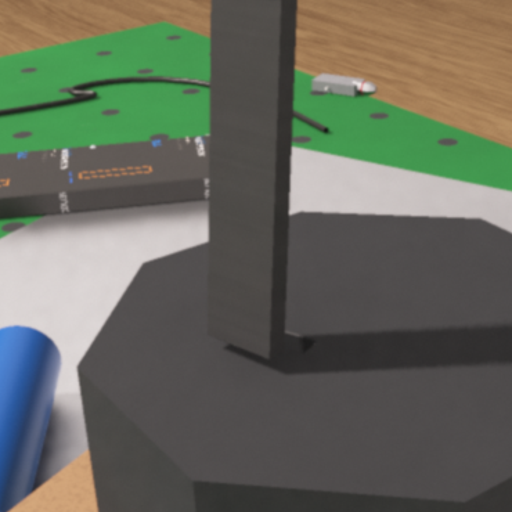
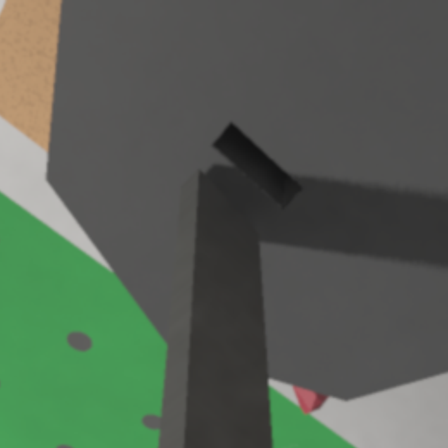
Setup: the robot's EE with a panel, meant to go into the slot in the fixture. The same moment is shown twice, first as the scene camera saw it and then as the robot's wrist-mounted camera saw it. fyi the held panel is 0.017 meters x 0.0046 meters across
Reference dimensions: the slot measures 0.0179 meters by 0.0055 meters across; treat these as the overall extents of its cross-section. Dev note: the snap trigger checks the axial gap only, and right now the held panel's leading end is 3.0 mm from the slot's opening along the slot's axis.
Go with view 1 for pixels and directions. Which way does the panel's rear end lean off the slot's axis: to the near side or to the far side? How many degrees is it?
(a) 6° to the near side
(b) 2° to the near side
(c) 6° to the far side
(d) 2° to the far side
c

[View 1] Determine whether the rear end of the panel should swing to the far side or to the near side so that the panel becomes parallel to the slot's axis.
near side

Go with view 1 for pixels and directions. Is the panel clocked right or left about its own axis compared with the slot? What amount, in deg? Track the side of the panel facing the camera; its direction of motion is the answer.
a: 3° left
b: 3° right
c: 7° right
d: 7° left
d

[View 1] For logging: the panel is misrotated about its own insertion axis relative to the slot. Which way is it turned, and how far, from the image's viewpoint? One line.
clockwise 7 degrees

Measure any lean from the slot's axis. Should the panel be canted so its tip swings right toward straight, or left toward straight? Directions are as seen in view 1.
Right

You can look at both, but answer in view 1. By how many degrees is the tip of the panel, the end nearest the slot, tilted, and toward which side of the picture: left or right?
5° to the left

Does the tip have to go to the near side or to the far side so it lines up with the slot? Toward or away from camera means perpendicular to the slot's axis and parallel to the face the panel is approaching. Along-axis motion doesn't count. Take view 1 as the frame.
far side

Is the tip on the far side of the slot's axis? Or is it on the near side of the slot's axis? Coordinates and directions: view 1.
near side

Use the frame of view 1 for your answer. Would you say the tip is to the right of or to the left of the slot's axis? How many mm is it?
6 mm left

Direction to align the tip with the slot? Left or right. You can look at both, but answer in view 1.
right
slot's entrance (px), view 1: (274, 336)
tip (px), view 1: (245, 343)
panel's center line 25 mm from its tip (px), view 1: (247, 229)
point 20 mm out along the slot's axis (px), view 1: (270, 252)
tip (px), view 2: (221, 209)
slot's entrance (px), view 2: (258, 167)
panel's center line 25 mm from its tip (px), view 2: (220, 280)
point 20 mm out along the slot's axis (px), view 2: (251, 229)
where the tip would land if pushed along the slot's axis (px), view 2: (222, 201)
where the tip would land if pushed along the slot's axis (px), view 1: (245, 356)
